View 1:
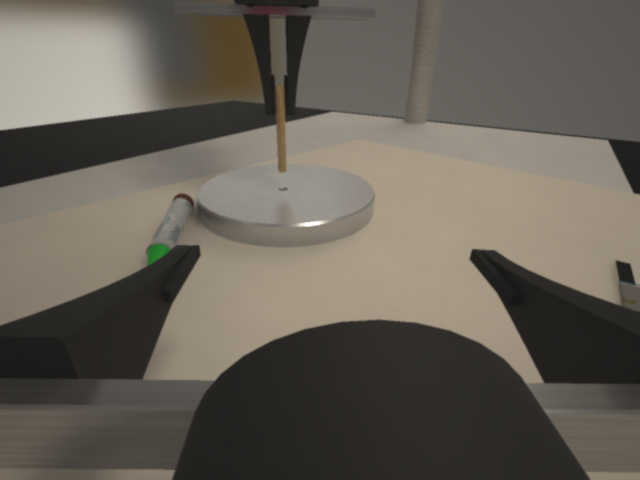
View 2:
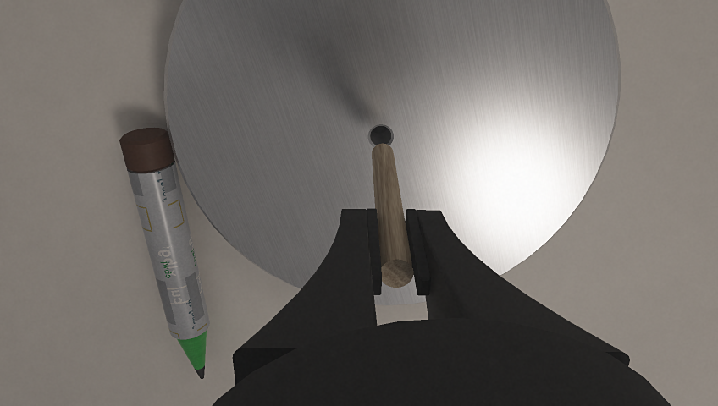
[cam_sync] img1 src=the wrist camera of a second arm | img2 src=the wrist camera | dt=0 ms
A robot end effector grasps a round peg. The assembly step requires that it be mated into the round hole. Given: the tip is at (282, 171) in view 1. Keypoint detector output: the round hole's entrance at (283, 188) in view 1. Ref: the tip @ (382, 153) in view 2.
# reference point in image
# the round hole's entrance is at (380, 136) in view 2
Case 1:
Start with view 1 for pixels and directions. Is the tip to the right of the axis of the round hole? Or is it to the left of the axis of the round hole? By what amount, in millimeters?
0.1 mm left
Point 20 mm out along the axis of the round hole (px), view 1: (282, 165)
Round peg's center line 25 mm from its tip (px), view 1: (281, 139)
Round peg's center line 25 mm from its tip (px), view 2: (386, 189)
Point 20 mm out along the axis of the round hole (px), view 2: (383, 160)
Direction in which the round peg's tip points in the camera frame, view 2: [0.00, -0.45, 0.89]
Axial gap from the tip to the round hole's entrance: 14.9 mm
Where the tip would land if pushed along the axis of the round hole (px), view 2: (380, 136)
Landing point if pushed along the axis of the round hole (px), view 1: (283, 188)

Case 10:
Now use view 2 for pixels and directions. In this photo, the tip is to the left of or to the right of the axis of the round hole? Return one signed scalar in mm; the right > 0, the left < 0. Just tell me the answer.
-0.1
